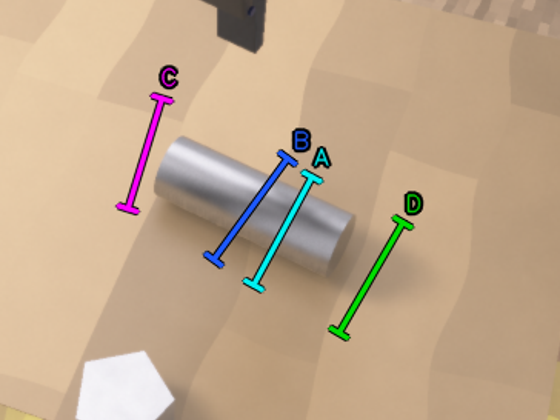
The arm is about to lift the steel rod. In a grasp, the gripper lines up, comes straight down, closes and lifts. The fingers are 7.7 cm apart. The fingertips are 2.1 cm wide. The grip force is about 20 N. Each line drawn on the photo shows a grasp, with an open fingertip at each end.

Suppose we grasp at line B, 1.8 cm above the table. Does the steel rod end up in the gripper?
Yes
